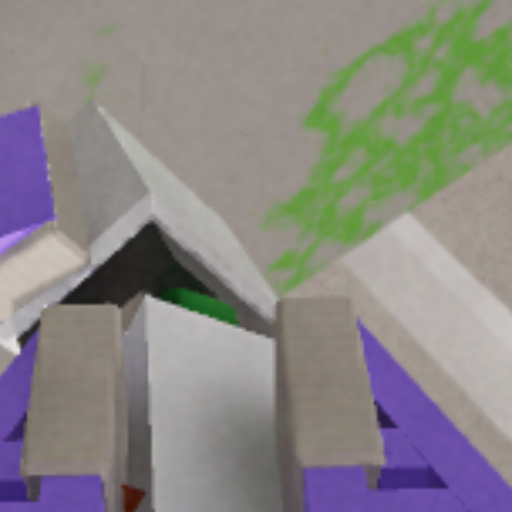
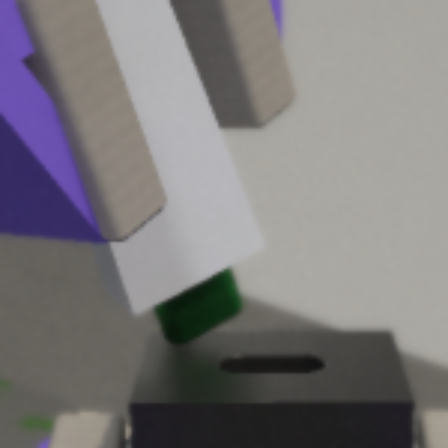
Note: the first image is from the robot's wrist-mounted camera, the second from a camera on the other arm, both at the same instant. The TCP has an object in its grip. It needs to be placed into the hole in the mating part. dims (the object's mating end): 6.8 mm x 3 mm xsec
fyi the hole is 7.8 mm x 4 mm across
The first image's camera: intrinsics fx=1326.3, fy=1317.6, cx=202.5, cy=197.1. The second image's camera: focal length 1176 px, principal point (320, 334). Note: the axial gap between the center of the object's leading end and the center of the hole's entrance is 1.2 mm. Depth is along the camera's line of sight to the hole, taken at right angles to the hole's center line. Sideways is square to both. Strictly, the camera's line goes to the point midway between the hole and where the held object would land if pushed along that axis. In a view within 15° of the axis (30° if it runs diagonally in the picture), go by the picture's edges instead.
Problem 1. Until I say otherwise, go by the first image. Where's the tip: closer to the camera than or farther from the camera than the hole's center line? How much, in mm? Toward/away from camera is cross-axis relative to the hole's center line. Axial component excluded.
7 mm closer
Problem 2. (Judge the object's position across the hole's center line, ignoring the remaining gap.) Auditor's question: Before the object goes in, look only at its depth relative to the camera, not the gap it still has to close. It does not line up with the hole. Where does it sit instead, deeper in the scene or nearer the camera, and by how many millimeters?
Nearer the camera, 7 mm
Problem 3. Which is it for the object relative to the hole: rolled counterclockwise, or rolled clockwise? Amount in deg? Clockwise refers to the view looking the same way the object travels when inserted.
28° counterclockwise
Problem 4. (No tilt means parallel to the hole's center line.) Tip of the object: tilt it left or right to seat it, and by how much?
Left by 17°
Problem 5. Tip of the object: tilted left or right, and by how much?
Right by 17°
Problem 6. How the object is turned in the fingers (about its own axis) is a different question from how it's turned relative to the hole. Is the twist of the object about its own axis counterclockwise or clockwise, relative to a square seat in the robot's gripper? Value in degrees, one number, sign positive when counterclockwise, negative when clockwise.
-25
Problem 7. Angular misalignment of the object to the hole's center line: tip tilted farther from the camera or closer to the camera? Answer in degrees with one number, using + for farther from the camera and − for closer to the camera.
+12
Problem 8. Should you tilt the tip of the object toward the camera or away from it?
toward
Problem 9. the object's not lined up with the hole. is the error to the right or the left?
to the right
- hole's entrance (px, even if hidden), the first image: (173, 375)
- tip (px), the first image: (197, 309)
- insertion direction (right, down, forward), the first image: [-0.36, -0.54, 0.76]
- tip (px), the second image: (205, 322)
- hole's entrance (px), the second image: (272, 363)
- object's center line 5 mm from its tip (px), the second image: (185, 268)
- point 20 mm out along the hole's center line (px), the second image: (270, 86)
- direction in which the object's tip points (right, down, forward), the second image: [0.25, 0.82, 0.52]
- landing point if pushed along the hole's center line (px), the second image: (205, 337)
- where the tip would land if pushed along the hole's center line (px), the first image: (192, 300)
